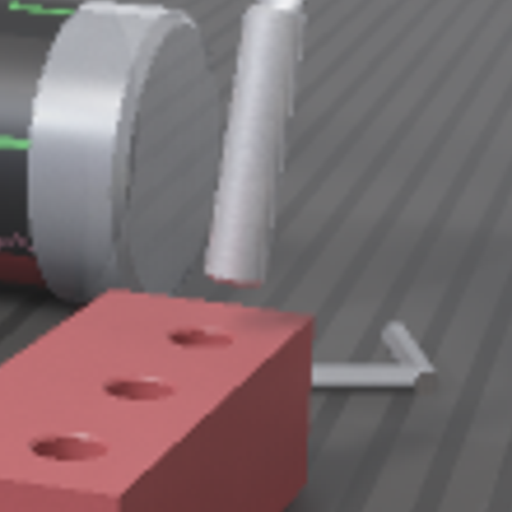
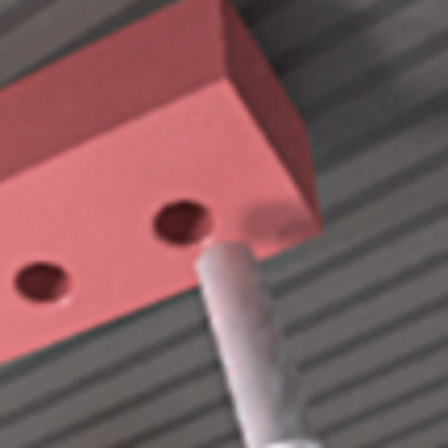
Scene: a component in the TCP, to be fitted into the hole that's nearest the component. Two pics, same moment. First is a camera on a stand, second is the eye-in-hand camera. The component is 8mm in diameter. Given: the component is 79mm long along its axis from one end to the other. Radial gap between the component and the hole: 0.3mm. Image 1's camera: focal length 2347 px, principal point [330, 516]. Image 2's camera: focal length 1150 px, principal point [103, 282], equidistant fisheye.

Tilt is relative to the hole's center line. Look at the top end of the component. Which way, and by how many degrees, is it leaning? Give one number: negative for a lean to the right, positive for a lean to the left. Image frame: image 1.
-7°

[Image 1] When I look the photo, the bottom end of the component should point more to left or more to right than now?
right

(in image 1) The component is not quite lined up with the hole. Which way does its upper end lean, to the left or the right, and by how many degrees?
To the right, 7°

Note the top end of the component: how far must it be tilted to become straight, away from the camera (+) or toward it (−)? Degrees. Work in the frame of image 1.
-7°

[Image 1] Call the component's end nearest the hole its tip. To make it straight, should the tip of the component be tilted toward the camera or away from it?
The tip should be tilted 7° away from the camera.

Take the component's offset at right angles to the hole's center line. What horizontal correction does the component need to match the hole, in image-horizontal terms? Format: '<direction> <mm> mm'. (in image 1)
left 4.0 mm

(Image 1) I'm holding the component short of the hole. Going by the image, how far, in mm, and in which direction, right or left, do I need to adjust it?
4.0 mm, left

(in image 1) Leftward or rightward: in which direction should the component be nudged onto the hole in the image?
Leftward

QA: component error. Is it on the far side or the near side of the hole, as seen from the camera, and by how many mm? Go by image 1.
Far side, 3.5 mm

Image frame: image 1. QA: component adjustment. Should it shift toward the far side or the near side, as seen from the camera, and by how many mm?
Near side, 3.5 mm
